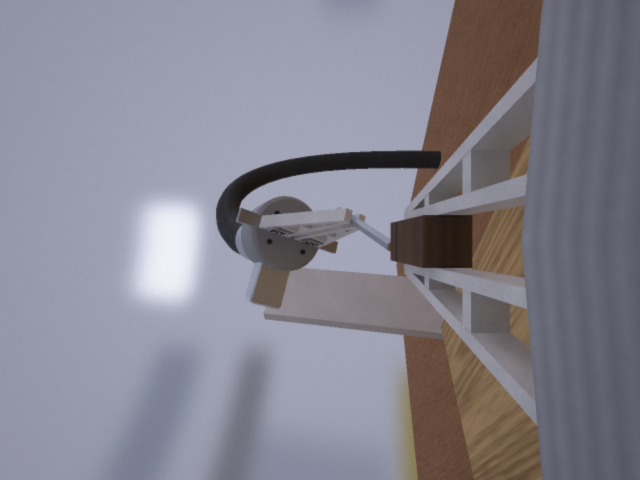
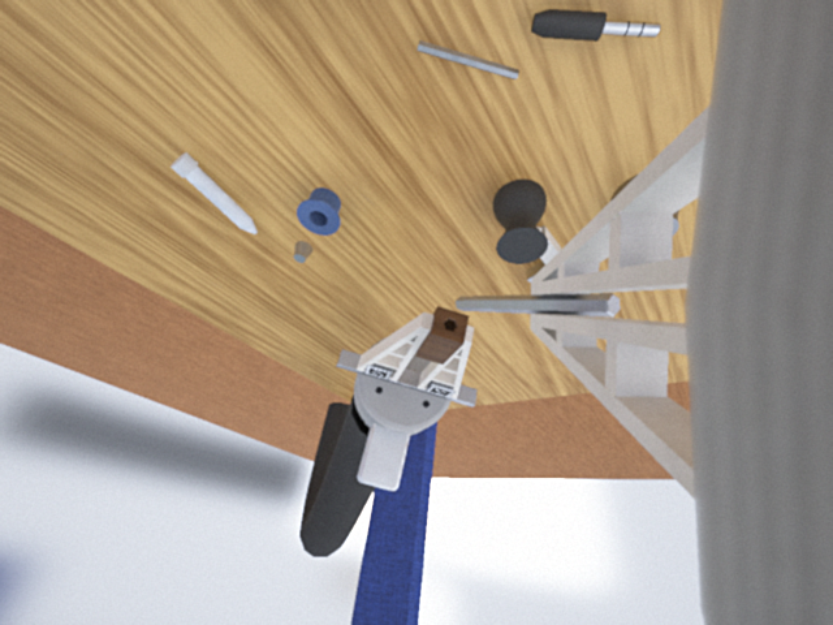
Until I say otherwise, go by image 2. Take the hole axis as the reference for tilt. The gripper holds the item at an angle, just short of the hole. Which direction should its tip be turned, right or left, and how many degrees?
Right, 17 degrees
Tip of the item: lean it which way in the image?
Right
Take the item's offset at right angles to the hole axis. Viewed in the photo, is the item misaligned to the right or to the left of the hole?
Left
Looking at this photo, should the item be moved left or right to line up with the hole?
It should be moved right.
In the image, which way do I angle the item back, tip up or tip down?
Tip down
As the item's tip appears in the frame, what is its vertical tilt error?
Tip tilted up
